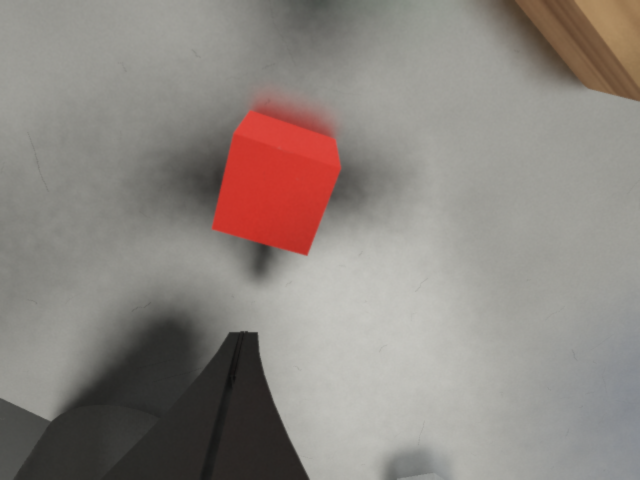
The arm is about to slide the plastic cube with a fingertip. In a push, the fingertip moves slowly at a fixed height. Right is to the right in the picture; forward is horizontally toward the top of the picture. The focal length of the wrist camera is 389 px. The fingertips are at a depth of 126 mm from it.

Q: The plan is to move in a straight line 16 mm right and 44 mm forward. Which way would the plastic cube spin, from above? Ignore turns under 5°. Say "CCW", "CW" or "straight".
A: CCW

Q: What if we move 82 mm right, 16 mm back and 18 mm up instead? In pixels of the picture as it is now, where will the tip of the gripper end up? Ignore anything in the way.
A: [508, 415]

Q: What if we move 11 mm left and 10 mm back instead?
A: [216, 359]
